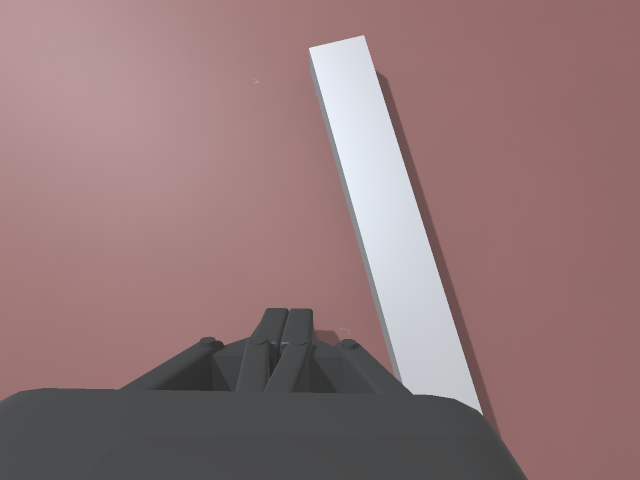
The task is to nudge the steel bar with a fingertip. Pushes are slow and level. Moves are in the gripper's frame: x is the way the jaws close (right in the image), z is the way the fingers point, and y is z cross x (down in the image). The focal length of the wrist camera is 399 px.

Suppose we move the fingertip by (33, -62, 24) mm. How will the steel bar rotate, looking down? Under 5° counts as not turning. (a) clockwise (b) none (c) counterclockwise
a

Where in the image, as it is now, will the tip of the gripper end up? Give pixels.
(371, 169)
